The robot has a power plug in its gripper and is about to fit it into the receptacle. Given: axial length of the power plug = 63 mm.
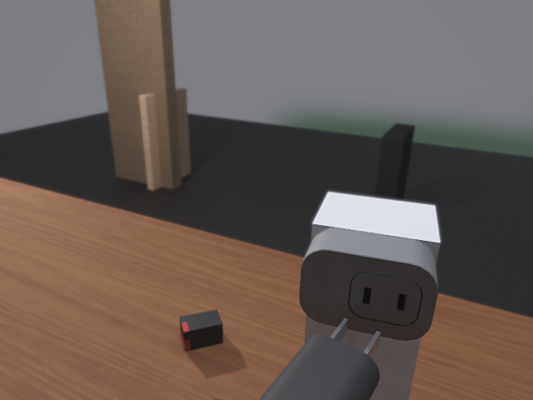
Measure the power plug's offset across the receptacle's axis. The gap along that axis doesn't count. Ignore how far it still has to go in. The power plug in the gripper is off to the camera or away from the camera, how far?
Away from the camera, 10.0 mm.
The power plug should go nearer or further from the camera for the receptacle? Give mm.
Nearer, 10.0 mm.
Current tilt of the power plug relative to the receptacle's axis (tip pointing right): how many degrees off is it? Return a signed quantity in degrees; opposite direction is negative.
16
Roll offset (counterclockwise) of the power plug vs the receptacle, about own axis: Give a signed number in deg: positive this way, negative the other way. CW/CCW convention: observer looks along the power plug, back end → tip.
0
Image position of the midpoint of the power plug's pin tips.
(361, 331)
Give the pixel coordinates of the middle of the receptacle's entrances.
(384, 299)
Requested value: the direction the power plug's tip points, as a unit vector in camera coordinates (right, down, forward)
[0.56, -0.33, 0.76]
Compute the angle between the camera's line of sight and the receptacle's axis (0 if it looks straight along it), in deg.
34
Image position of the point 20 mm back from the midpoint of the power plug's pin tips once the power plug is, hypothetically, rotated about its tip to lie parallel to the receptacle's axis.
(355, 369)
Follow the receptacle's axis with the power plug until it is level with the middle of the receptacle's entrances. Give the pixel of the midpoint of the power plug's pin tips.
(363, 317)
